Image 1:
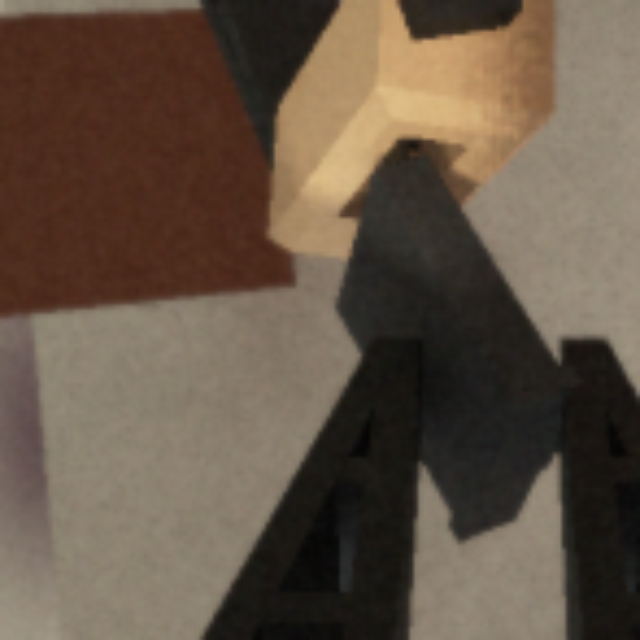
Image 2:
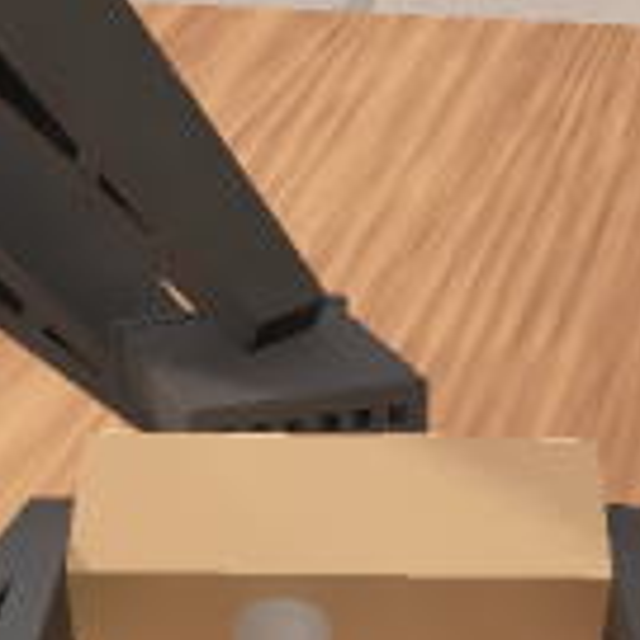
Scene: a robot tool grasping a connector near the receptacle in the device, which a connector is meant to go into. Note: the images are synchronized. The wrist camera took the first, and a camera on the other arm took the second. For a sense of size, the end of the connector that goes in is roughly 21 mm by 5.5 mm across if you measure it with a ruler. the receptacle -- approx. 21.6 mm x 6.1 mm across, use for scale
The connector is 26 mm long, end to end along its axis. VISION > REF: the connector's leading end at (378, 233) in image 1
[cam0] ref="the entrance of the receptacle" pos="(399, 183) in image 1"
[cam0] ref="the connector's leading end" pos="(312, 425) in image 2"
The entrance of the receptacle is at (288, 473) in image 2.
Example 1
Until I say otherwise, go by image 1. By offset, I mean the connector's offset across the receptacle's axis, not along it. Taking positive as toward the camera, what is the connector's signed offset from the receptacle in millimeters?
-1 mm

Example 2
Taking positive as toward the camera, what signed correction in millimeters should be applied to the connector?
+1 mm

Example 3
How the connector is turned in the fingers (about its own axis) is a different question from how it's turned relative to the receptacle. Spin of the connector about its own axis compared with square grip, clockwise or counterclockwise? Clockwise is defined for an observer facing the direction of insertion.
clockwise

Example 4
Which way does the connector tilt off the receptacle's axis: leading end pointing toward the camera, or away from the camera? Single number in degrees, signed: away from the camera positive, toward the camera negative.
14

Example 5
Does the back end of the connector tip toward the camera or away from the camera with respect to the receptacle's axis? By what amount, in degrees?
14° toward

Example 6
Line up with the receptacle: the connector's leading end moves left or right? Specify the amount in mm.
2 mm right

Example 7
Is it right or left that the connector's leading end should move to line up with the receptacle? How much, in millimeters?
2 mm right

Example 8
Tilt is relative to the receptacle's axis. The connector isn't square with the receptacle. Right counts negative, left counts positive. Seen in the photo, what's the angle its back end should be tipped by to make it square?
29°

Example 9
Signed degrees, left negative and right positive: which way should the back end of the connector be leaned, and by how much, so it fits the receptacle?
-29°

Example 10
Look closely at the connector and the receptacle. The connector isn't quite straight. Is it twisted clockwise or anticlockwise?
anticlockwise

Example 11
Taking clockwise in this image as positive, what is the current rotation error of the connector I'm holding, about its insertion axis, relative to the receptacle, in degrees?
-2°

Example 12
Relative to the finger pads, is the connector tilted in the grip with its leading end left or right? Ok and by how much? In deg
29° left
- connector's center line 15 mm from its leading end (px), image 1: (457, 365)
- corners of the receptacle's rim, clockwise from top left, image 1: (400, 134), (470, 145), (397, 225), (335, 216)
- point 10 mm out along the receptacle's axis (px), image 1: (393, 289)
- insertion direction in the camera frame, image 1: [0.02, -0.93, 0.36]
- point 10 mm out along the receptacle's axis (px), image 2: (292, 387)
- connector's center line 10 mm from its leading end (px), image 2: (277, 388)
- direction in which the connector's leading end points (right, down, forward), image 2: [0.35, 0.29, -0.89]
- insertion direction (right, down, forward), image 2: [0.01, 0.69, -0.72]
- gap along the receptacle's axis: 4 mm
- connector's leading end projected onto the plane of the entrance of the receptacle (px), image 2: (311, 464)
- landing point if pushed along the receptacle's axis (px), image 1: (380, 187)
